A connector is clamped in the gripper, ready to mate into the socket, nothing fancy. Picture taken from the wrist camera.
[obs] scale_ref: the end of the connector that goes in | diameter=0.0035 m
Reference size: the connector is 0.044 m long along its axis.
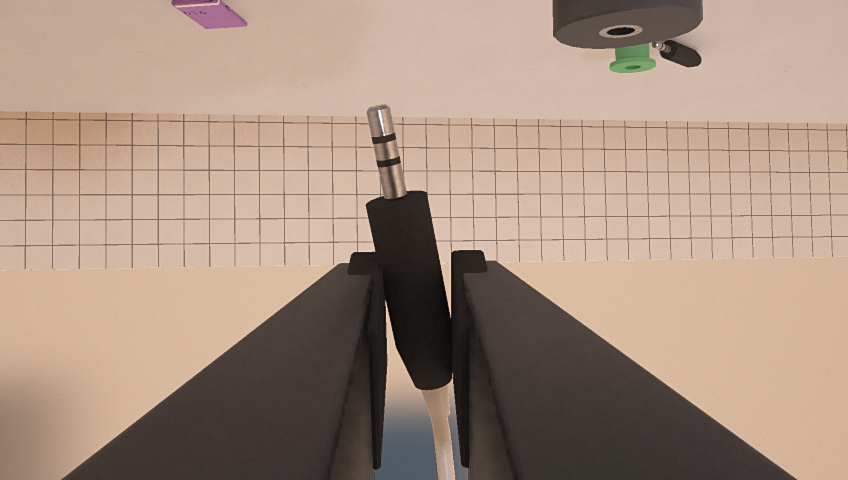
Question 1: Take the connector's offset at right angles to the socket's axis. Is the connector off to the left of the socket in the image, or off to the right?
It's off to the left.
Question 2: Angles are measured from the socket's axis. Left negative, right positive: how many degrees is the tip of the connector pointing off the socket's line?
-8°
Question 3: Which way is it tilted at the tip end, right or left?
left
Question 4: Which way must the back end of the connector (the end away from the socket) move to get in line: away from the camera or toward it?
Toward it
